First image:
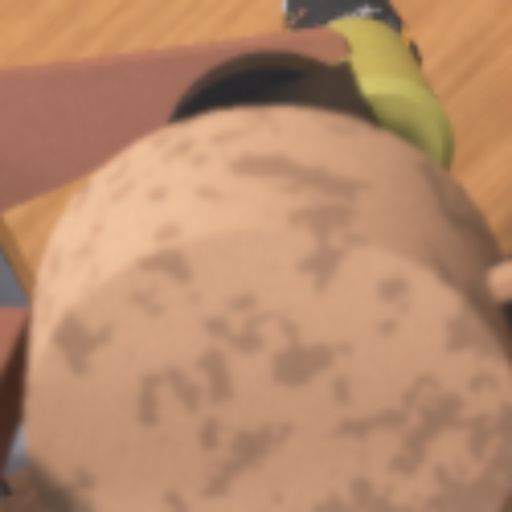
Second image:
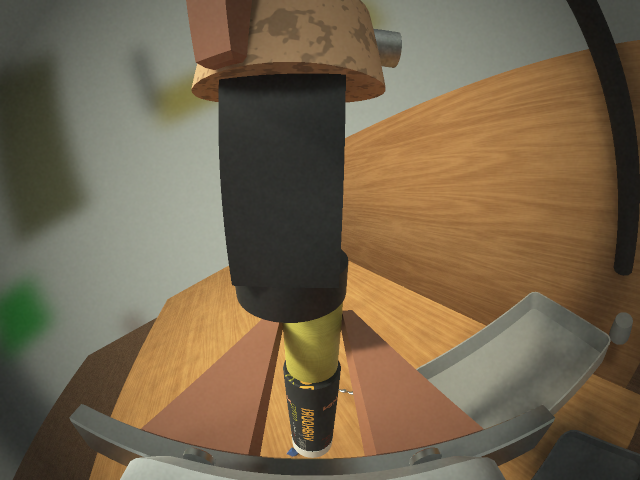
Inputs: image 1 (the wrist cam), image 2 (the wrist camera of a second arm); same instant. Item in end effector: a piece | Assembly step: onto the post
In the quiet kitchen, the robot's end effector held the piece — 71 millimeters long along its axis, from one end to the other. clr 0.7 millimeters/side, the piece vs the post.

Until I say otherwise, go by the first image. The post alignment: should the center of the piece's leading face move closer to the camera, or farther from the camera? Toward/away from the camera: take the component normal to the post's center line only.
Farther
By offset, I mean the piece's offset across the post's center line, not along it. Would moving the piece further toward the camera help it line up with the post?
No
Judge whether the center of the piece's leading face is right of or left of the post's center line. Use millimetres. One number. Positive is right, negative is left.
-15
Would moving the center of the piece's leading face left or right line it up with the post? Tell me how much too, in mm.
15 mm right
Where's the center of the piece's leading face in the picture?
(273, 158)
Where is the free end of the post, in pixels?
(380, 154)
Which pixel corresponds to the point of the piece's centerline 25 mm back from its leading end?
(273, 227)
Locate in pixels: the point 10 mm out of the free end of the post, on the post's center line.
(387, 178)
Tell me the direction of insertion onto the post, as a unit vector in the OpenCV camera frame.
[-0.01, -0.17, 0.99]
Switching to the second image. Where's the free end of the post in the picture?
(312, 271)
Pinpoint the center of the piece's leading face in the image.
(291, 289)
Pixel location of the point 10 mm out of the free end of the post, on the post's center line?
(312, 244)
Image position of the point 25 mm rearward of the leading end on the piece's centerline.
(288, 201)
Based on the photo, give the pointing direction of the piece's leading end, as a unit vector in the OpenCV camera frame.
[-0.01, 0.94, 0.34]
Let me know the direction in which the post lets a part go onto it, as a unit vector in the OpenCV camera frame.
[-0.01, 0.94, 0.34]
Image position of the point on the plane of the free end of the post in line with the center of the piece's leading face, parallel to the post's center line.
(291, 294)
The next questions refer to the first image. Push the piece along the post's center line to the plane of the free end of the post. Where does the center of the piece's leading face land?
(273, 154)
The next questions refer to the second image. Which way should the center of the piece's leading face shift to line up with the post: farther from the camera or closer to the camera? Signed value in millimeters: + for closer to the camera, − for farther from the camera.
-14
